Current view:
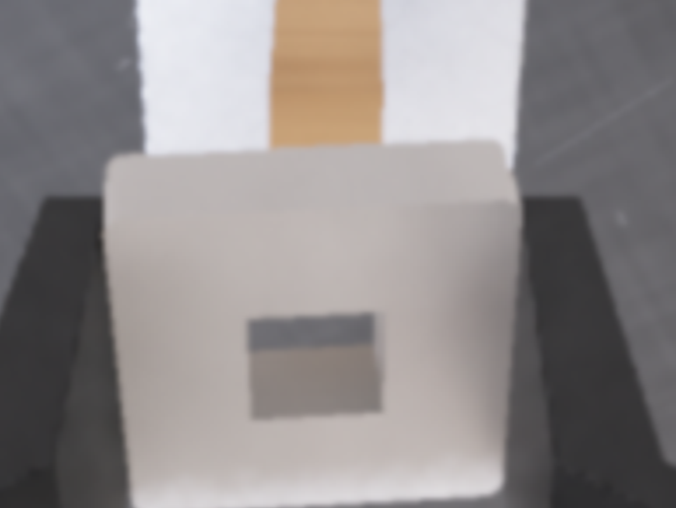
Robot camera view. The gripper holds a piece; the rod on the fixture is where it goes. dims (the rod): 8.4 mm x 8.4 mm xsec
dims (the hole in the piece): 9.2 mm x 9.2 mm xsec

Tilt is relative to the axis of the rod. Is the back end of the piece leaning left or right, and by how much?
Right, 5°
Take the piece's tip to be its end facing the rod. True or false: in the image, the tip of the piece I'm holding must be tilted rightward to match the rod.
True
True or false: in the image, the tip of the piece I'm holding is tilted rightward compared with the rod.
False
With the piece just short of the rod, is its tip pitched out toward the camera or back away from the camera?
Out toward the camera
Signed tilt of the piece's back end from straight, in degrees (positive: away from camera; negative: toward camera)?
+2°
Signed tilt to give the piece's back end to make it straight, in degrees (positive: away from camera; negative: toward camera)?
-2°
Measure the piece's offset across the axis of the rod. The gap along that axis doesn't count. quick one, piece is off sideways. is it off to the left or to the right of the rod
to the left
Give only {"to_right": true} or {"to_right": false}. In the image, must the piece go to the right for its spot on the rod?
{"to_right": true}
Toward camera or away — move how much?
6.4 mm toward the camera.
